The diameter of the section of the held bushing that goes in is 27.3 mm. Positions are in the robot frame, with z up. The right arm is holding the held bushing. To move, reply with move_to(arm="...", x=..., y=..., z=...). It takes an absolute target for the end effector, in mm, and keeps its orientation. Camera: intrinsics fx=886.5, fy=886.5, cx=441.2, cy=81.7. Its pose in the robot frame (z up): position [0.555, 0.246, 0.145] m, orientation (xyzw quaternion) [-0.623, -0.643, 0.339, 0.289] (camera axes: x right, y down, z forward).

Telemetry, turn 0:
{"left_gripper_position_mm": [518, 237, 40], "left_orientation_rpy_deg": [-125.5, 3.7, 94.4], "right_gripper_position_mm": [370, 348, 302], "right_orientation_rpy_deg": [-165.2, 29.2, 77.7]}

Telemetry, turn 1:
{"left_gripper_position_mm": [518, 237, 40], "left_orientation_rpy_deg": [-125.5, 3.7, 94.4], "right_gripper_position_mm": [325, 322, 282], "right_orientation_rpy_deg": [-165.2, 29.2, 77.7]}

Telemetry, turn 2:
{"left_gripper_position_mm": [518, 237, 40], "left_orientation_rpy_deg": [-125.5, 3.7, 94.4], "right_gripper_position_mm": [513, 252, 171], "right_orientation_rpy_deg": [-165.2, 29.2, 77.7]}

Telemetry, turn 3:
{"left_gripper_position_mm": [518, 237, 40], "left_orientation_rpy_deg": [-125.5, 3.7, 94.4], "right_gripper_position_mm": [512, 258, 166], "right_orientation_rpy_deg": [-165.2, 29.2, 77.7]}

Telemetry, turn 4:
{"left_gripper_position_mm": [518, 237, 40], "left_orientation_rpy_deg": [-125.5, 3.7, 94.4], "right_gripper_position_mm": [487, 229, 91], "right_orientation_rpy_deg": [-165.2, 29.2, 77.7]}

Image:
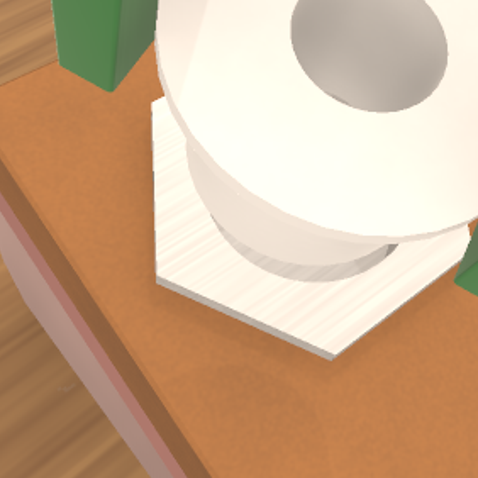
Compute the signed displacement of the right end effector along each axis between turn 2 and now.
[-26, -23, -80]

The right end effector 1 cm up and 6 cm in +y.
move_to(arm="right", x=487, y=289, z=101)

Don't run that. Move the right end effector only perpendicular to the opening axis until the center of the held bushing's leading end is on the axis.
move_to(arm="right", x=477, y=233, z=93)
